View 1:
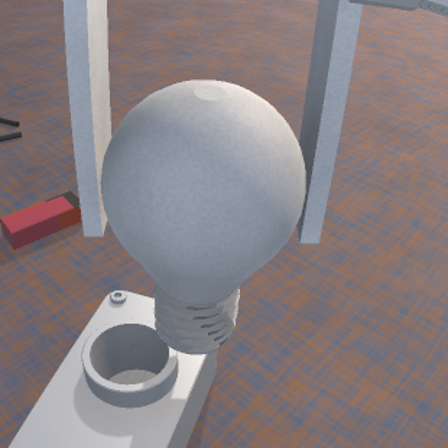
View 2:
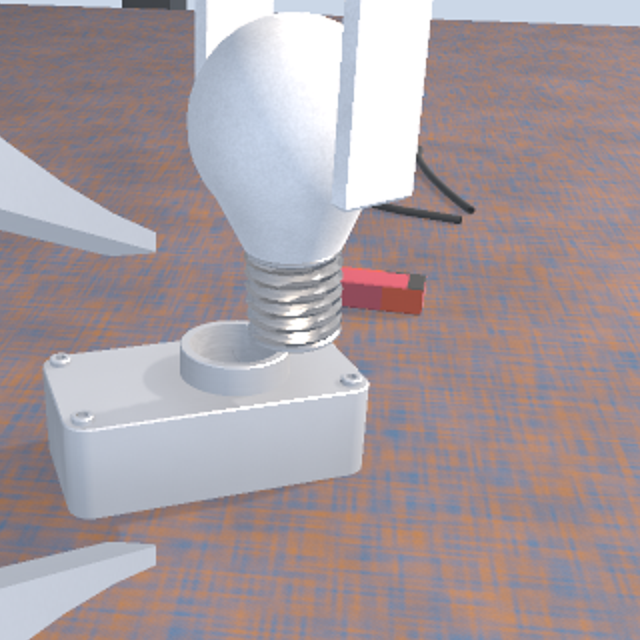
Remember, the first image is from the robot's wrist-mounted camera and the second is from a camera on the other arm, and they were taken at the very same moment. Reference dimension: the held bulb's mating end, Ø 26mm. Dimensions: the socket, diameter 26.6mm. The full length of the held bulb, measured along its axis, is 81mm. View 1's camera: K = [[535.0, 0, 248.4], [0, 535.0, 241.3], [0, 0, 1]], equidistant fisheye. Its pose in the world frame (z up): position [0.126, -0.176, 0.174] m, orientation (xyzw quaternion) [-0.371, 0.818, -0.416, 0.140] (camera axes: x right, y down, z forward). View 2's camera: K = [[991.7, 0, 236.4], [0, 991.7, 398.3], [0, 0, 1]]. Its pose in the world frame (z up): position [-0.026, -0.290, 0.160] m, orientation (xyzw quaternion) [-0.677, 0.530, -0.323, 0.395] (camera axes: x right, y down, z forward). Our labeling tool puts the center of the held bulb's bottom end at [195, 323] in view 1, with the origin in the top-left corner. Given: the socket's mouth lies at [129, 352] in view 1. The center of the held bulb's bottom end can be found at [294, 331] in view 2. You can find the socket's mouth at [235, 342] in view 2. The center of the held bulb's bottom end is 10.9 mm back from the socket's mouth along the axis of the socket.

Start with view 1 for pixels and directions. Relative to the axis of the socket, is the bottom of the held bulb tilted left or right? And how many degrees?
Left, 1 degree

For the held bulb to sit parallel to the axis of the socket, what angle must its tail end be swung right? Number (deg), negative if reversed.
-1

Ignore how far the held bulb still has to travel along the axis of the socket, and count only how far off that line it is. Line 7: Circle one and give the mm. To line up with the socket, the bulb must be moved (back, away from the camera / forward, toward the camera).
Forward, toward the camera, 1.6 mm

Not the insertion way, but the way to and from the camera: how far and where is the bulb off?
1.6 mm too far from the camera

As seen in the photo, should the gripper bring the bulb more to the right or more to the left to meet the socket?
It should bring it more to the left.

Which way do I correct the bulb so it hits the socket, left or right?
left

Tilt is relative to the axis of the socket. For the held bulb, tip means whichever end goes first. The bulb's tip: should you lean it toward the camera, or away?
toward
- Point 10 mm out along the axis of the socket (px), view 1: [126, 332]
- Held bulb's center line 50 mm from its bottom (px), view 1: [202, 202]
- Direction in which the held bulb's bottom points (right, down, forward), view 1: [-0.11, 0.72, 0.68]
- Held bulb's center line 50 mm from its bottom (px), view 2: [291, 150]
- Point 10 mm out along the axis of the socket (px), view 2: [235, 310]
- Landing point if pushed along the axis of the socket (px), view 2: [292, 367]
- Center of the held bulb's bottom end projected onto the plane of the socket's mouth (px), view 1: [194, 346]

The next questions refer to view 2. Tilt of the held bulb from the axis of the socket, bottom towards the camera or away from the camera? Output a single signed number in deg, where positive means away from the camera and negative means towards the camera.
4

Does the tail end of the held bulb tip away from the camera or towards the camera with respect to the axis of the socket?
Towards
